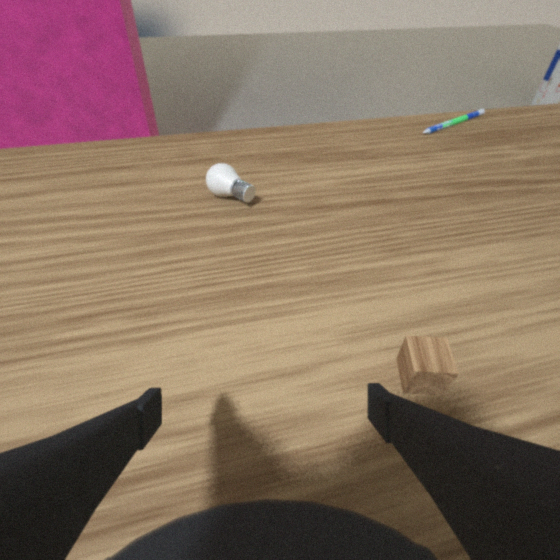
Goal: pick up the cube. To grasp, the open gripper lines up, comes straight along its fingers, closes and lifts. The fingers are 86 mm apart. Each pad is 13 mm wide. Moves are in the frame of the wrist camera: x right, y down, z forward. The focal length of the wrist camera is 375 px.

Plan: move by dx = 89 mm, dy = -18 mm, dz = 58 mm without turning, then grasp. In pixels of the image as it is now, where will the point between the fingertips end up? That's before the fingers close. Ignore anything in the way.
(425, 338)

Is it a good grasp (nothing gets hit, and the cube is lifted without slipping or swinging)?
Yes

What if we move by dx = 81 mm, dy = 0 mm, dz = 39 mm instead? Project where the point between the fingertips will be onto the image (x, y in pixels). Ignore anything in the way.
(423, 379)

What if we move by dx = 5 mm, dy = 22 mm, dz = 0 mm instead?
(276, 455)
